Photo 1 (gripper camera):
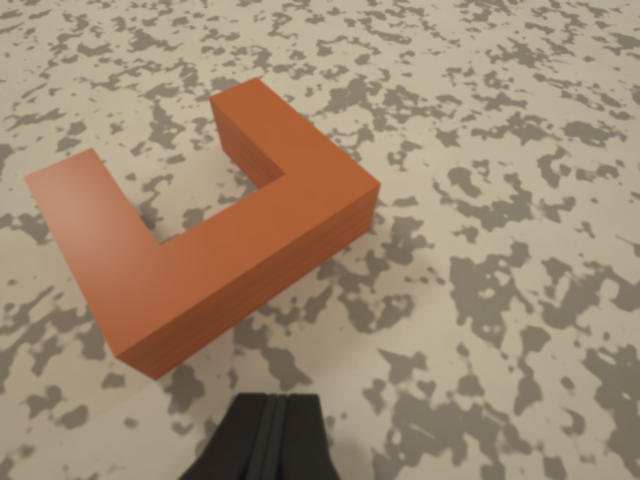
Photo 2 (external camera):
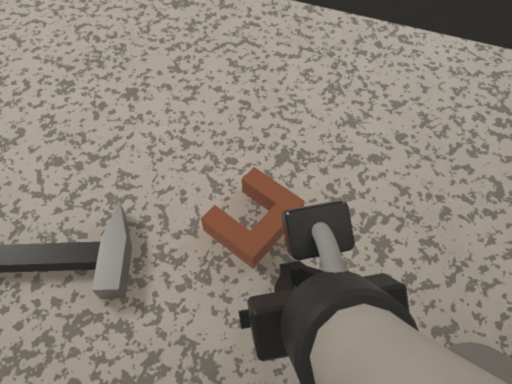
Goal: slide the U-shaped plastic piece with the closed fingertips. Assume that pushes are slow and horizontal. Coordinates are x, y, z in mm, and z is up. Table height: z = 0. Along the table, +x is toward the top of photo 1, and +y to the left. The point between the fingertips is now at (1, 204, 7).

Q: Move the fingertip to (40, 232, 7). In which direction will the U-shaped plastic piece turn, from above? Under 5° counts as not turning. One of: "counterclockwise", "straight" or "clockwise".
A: clockwise

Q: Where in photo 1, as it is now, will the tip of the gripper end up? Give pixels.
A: (198, 290)

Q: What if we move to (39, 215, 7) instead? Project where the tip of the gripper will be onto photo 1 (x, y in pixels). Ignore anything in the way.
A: (250, 294)
